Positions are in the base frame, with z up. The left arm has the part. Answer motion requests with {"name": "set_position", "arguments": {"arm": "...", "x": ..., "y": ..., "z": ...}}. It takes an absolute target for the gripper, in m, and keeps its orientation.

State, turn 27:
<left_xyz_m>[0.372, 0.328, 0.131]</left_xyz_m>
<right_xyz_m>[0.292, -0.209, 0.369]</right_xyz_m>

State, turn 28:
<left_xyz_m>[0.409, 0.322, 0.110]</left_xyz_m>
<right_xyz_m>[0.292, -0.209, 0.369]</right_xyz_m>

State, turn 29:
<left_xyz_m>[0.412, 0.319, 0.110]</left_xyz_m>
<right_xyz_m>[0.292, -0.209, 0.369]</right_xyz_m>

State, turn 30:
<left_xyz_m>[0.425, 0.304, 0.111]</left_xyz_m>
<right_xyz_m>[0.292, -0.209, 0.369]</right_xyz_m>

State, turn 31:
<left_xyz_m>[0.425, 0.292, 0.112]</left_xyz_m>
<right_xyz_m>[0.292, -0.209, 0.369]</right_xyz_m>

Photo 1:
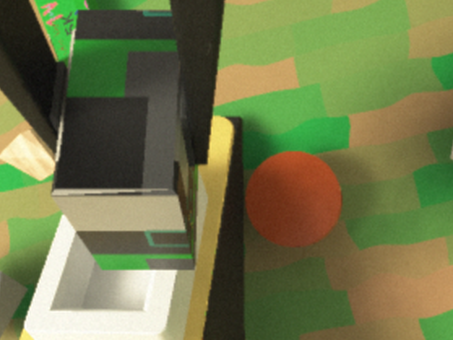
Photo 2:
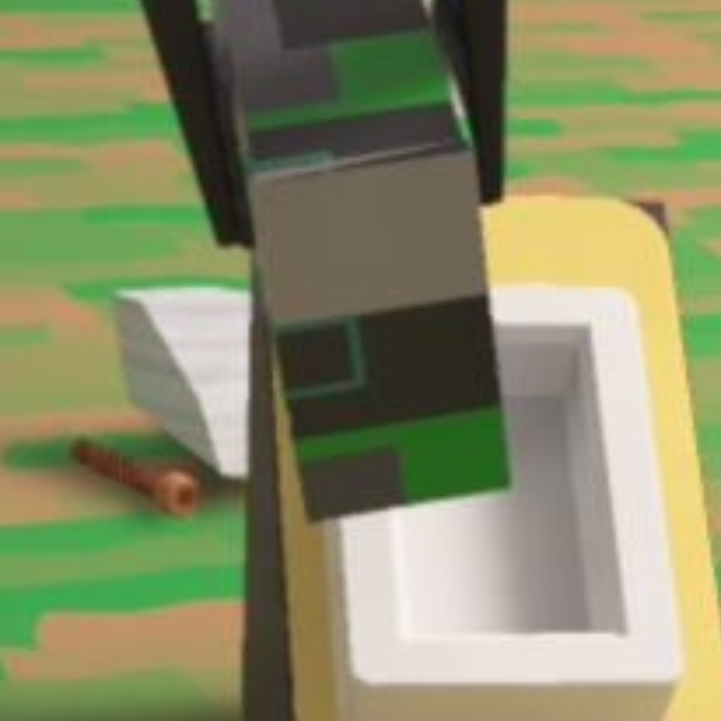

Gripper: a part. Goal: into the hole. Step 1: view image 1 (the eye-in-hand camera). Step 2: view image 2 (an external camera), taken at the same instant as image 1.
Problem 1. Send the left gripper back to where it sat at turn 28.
{"name": "set_position", "arguments": {"arm": "left", "x": 0.409, "y": 0.322, "z": 0.110}}
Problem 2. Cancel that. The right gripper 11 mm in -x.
{"name": "set_position", "arguments": {"arm": "right", "x": 0.281, "y": -0.209, "z": 0.369}}
